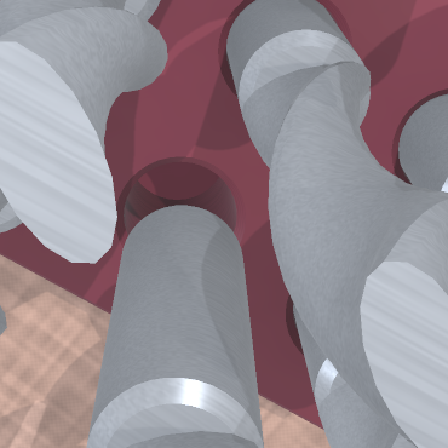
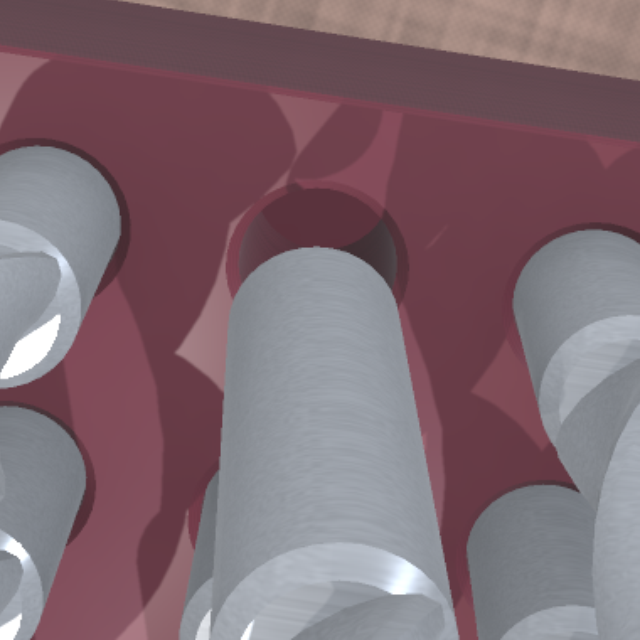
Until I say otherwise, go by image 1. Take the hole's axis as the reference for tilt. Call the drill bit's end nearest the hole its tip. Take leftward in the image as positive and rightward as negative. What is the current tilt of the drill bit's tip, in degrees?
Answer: -2°
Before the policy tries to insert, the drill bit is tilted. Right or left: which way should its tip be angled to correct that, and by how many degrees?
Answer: Left, 2 degrees
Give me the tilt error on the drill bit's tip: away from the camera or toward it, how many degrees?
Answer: Away from the camera, 4°
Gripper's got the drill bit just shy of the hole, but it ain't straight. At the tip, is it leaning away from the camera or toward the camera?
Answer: Away
